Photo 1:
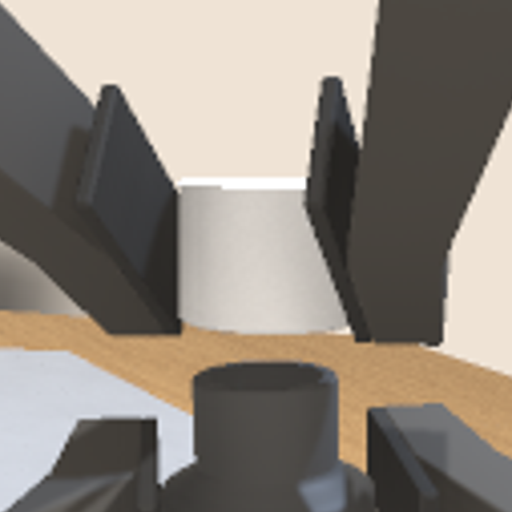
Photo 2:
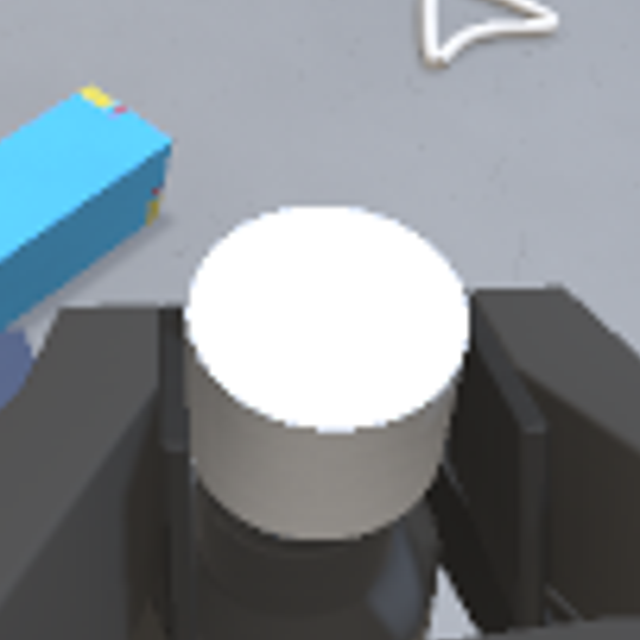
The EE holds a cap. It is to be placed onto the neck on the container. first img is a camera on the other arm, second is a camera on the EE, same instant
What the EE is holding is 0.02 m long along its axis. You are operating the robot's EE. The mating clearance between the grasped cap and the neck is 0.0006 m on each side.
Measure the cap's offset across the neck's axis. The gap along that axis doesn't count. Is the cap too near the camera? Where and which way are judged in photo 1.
Yes
